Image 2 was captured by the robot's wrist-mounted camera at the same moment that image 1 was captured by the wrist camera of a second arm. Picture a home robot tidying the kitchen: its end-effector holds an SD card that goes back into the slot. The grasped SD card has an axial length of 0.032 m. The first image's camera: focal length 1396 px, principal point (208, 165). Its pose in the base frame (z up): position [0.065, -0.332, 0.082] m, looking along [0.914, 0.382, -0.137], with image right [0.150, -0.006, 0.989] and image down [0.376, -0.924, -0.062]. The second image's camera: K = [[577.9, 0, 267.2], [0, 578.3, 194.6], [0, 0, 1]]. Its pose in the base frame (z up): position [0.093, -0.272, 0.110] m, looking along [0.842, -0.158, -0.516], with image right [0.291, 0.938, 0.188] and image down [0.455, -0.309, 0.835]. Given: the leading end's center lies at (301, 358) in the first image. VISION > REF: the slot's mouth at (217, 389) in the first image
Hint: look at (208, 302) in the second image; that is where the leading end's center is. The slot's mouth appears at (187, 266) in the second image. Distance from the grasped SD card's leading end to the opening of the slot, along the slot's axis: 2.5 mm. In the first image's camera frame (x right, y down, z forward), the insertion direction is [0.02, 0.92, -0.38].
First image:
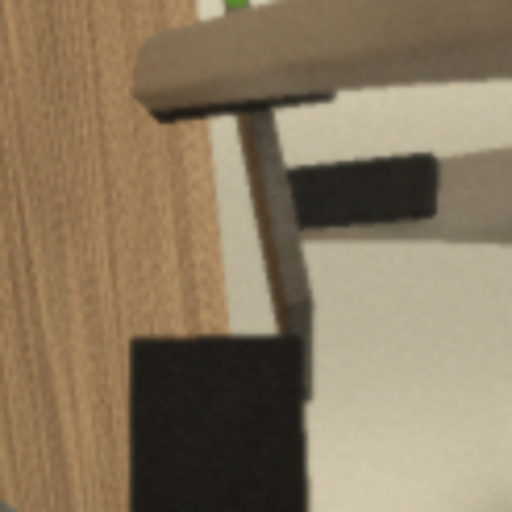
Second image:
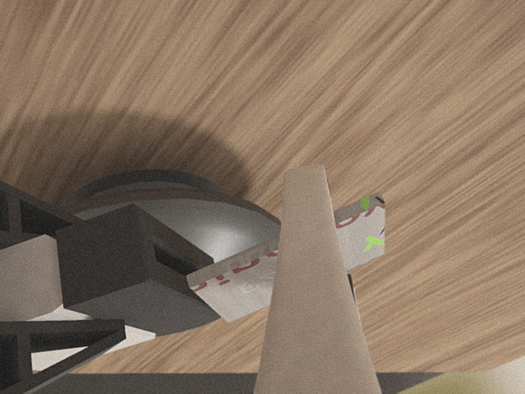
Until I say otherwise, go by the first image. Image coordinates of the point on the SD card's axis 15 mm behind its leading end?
(270, 203)
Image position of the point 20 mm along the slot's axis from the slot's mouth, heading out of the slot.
(212, 169)
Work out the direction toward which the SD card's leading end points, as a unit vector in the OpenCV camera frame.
[0.16, 0.86, -0.48]
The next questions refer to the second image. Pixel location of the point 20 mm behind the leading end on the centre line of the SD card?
(317, 254)
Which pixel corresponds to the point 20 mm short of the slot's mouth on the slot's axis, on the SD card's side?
(295, 230)
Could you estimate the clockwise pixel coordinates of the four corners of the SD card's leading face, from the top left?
(185, 275), (223, 312), (227, 323), (189, 288)
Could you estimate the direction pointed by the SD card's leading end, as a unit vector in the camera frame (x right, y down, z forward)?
[-0.92, 0.40, -0.01]
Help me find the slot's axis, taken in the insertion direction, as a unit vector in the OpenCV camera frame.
[-0.94, 0.32, 0.15]
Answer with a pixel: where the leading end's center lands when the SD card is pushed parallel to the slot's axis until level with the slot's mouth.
(194, 306)
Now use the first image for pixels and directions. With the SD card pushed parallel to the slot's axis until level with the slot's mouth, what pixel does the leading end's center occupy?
(303, 387)
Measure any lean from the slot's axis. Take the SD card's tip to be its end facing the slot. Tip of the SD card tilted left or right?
Right
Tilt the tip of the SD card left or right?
Left
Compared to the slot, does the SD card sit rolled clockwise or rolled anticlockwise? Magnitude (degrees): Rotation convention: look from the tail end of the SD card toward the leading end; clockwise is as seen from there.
3 degrees clockwise
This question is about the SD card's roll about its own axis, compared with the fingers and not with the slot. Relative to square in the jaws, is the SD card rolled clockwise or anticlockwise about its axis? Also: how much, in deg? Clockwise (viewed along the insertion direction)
23 degrees anticlockwise
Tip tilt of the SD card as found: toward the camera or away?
As found, the tip is tilted 6° toward the camera.
